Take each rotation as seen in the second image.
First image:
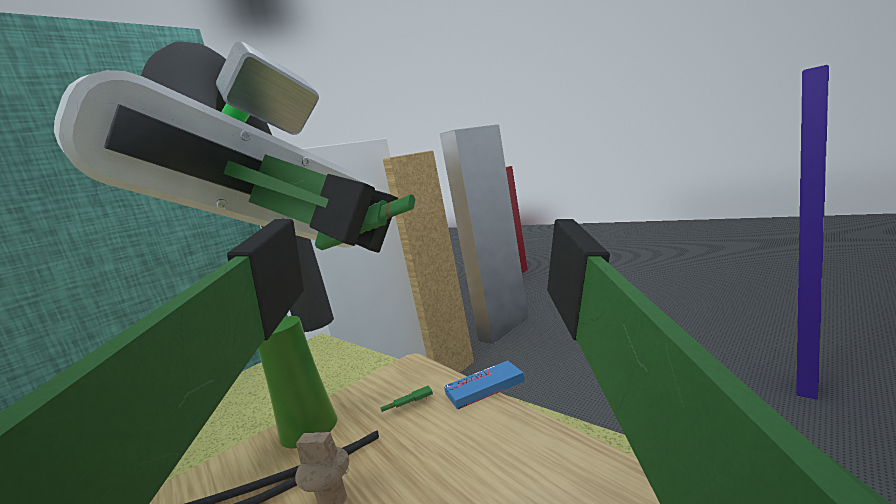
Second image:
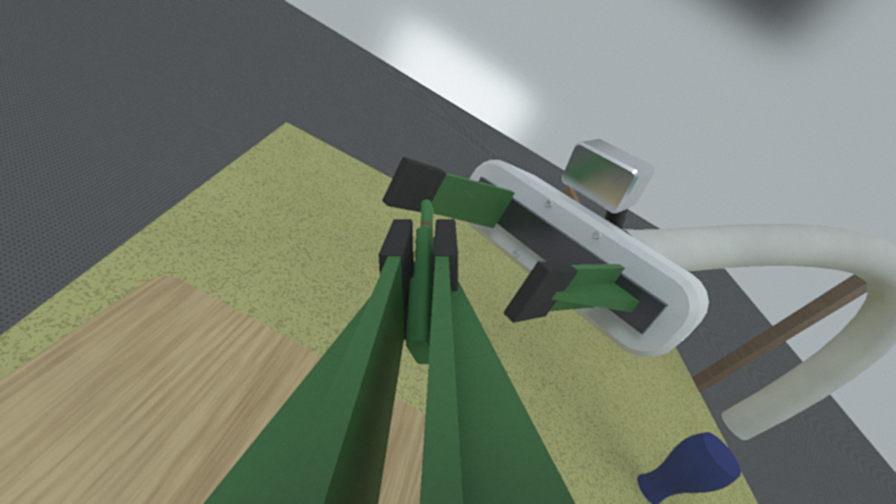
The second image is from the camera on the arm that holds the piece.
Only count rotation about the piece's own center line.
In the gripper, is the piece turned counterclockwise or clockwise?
Counterclockwise

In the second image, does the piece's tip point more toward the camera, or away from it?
Away

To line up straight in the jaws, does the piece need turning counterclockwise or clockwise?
Clockwise
